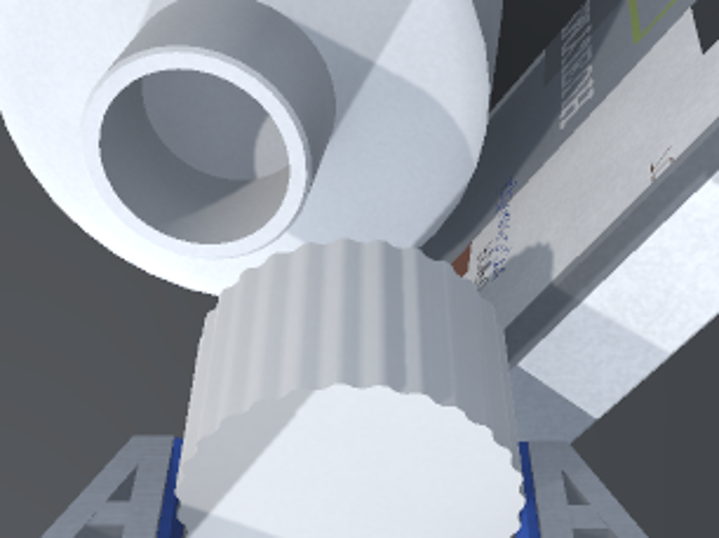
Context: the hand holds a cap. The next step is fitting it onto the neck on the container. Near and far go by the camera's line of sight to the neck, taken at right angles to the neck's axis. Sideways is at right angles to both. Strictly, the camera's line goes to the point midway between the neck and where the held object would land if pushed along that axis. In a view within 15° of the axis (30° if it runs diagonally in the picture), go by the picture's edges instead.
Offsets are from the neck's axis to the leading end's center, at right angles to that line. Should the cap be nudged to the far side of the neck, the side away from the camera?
No

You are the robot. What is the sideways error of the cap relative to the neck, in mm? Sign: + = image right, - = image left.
+27.0 mm

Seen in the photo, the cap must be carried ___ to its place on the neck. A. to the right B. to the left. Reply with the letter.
B

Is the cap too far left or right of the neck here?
right

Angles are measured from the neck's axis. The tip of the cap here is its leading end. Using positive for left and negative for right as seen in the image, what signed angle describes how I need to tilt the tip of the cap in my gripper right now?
-10°

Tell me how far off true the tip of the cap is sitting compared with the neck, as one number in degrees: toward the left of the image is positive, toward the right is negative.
10°

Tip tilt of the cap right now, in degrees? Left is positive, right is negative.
+10°

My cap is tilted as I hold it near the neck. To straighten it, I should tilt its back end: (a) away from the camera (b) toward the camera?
b
